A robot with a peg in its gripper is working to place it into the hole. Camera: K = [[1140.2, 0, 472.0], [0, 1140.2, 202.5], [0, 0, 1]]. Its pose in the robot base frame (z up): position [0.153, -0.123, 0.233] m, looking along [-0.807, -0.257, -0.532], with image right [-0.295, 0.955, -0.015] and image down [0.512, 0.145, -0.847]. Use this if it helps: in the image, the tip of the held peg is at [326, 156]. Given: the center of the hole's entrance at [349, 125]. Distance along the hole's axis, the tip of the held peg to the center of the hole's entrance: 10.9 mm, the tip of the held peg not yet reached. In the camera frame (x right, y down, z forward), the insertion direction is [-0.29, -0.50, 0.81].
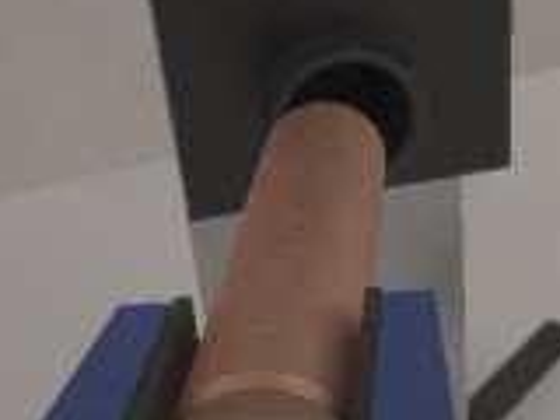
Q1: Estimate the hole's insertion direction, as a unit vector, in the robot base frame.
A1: [-0.83, -0.56, 0.00]

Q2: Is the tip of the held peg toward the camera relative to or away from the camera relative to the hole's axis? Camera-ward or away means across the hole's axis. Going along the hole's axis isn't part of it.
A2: Toward

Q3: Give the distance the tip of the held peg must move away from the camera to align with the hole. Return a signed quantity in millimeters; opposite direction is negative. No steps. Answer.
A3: 2.9

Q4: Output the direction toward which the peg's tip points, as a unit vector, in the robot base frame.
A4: [-0.94, -0.33, -0.12]

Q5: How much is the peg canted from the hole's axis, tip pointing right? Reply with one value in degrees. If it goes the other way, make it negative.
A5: 12

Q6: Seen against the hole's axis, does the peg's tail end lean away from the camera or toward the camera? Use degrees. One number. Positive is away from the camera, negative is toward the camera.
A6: -11

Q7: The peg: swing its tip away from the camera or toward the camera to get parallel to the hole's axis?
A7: Toward

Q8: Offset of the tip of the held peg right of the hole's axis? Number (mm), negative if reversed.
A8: -5.1

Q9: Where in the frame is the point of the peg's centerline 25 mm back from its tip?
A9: [310, 231]

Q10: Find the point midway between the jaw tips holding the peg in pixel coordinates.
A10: [285, 348]

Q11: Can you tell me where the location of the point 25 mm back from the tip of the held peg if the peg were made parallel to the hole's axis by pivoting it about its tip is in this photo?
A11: [362, 246]
